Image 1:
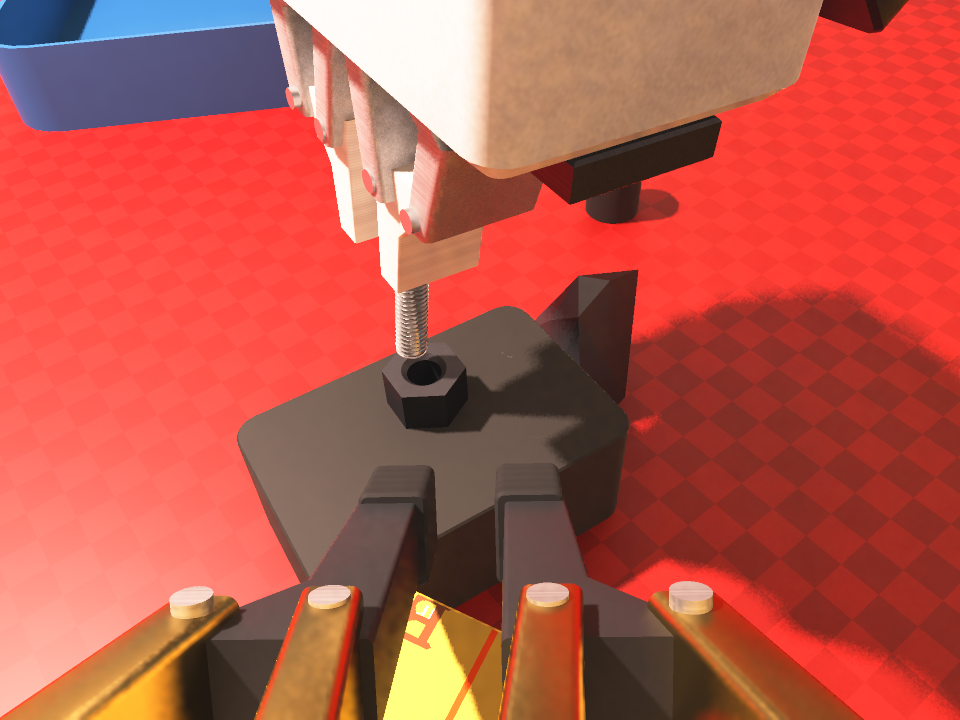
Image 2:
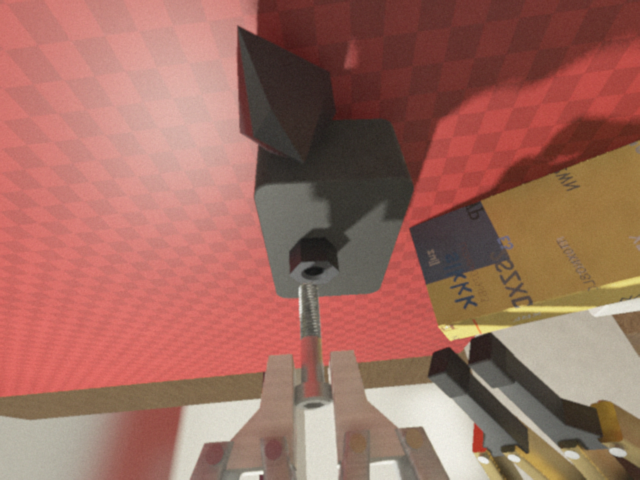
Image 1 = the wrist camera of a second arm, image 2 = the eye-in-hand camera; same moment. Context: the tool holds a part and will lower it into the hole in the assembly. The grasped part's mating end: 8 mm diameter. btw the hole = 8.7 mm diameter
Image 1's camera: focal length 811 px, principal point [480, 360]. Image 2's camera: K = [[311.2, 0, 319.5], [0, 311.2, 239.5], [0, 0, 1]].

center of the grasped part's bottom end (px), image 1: [411, 349]
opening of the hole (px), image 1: [423, 368]
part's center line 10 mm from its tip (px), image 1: [411, 317]
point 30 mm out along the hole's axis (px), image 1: [412, 276]
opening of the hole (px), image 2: [314, 273]
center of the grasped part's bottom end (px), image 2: [308, 287]
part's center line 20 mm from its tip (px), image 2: [310, 332]
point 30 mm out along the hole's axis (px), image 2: [319, 345]
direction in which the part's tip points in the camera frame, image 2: [-0.06, -0.73, 0.68]
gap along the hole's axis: 5.5 mm
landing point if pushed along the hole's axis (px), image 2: [308, 275]
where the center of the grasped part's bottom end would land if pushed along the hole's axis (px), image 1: [413, 364]
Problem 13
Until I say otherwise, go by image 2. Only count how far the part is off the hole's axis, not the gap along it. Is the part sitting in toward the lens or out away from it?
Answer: out
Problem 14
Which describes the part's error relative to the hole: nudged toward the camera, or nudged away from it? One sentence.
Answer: It's nudged away from the camera.
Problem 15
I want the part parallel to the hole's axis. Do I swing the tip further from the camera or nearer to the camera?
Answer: nearer
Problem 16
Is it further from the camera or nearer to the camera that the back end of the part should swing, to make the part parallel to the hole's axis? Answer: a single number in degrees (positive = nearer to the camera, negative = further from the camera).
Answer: -7
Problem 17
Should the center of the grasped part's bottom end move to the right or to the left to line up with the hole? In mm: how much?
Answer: 2.8 mm right
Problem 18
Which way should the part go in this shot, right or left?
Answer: It should go right.
